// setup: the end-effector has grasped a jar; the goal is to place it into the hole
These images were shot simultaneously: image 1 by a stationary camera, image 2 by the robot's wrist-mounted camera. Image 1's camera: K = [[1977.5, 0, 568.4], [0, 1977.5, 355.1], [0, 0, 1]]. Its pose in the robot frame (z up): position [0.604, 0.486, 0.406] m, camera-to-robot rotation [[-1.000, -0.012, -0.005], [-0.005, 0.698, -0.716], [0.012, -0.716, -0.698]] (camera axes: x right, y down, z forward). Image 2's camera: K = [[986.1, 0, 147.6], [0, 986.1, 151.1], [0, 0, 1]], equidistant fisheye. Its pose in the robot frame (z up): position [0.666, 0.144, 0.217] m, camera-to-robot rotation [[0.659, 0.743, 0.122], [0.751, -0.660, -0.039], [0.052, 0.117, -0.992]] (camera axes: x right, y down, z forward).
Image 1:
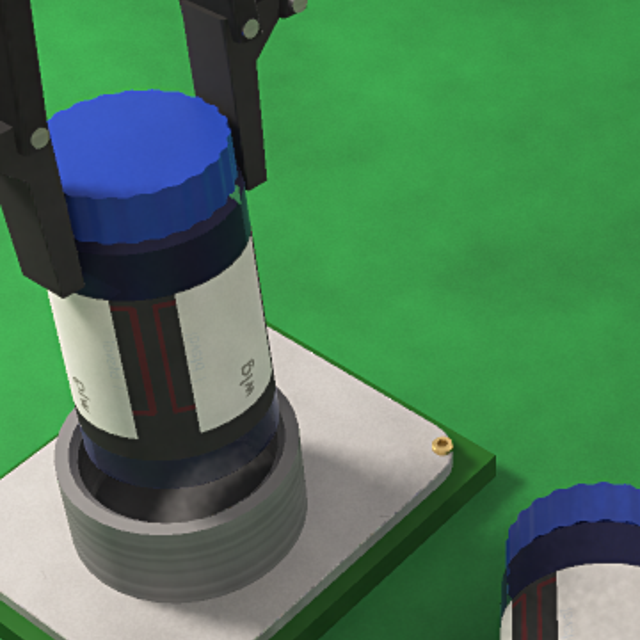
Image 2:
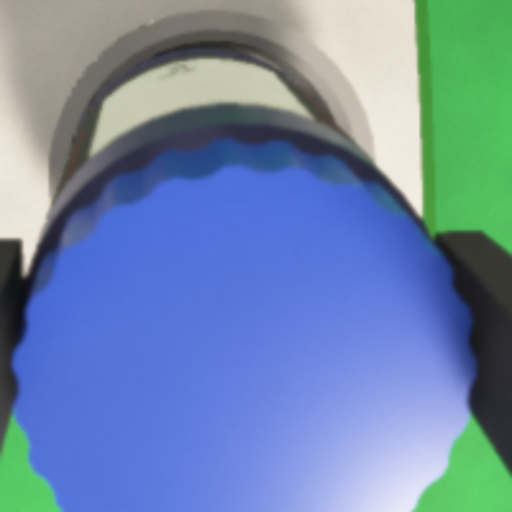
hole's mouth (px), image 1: (177, 442)
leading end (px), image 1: (183, 429)
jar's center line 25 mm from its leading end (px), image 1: (168, 351)
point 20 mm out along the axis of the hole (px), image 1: (167, 387)
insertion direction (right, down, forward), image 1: [-0.01, 0.72, 0.70]
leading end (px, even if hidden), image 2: (203, 181)
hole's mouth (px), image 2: (215, 178)
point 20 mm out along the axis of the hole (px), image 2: (230, 195)
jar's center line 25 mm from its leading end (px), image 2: (211, 221)
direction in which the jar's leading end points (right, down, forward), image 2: [0.00, -0.22, 0.98]
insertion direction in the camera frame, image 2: [-0.05, -0.12, 0.99]
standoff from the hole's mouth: 2.7 mm
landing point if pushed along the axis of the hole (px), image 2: (201, 179)
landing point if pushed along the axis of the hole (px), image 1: (184, 436)

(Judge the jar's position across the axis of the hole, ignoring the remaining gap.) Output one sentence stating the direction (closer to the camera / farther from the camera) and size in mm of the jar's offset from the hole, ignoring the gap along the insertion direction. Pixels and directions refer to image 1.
The jar is 1.6 mm farther from the camera.

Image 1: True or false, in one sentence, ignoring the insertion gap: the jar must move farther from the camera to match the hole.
False, it must not move farther from the camera.

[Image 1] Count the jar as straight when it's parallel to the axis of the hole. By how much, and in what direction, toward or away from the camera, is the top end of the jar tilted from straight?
6° away from the camera

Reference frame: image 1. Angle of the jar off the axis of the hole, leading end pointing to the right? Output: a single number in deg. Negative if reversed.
1

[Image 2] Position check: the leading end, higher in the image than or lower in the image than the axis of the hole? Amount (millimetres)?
0.3 mm lower

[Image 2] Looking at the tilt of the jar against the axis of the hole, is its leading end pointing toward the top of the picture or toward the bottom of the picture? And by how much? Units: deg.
6° up

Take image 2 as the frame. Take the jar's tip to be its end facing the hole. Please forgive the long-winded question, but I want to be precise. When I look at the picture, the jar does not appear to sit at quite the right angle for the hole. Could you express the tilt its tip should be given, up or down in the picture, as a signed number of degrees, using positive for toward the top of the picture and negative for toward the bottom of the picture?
-6°
